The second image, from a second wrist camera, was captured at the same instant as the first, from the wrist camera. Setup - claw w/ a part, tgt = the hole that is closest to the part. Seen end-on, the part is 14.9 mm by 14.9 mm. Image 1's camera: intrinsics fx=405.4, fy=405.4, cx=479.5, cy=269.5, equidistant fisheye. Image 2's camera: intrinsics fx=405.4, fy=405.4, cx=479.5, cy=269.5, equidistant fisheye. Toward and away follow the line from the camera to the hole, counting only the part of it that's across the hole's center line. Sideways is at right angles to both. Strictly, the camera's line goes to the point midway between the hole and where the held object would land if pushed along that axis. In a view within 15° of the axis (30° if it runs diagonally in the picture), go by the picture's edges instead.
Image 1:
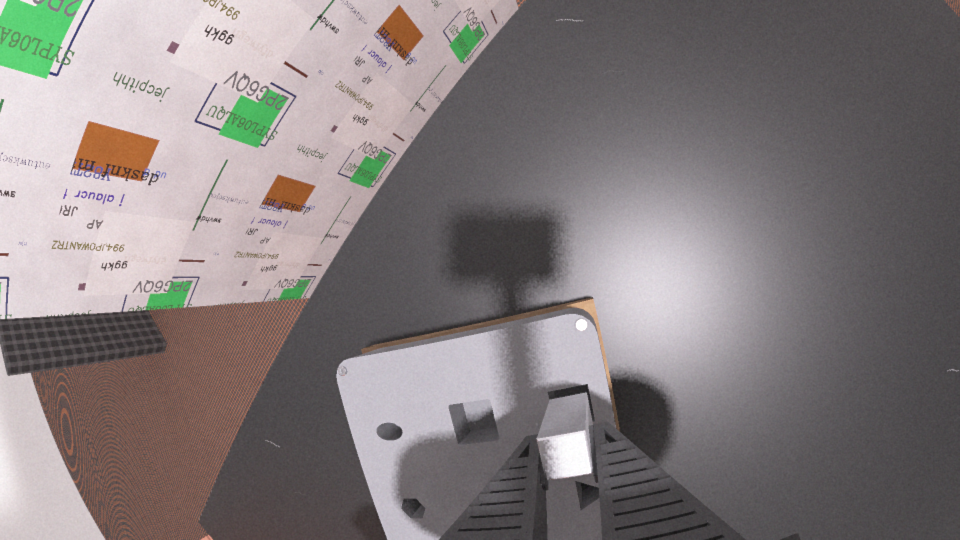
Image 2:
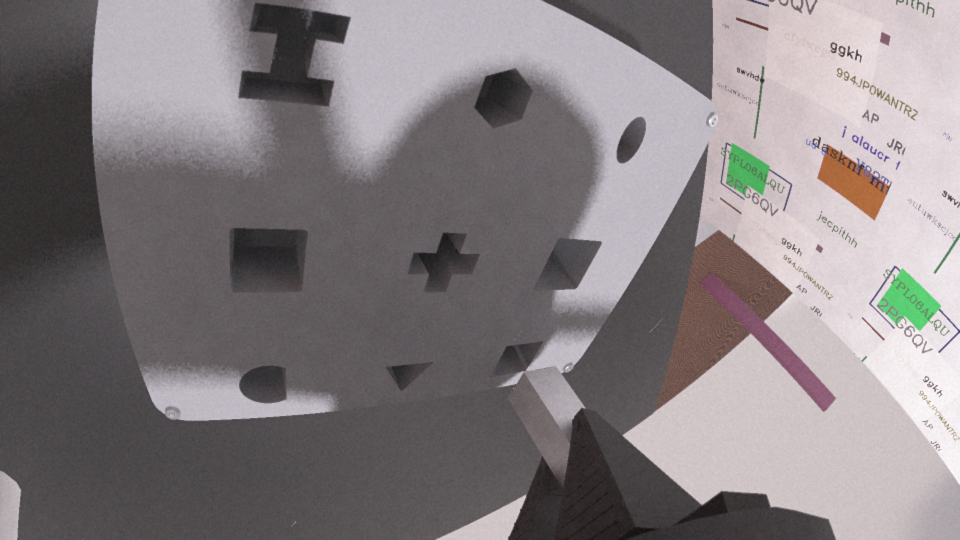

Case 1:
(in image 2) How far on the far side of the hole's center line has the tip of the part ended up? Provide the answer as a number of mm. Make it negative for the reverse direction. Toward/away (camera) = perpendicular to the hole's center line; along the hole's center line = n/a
1.1
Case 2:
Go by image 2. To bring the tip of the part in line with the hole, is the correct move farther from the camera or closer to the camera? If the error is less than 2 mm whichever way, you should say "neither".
neither
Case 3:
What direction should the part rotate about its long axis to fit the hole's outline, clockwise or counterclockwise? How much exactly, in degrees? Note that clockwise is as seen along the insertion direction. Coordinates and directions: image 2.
0.0°
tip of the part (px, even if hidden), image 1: (571, 412)
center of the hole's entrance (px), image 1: (571, 406)
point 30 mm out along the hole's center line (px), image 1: (567, 433)
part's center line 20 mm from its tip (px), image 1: (569, 431)
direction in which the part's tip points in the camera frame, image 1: [0.26, 0.01, 0.97]
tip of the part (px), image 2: (531, 381)
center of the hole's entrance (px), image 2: (516, 359)
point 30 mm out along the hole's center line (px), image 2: (557, 422)
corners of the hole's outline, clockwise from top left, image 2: (506, 346), (543, 341), (525, 371), (489, 377)
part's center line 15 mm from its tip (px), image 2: (552, 413)
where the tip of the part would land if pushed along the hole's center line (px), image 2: (517, 360)
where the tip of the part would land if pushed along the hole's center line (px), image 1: (572, 404)
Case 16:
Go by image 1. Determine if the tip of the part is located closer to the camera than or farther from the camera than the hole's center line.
closer
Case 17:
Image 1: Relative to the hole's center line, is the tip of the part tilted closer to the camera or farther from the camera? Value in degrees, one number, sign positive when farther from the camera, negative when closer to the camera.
0.0
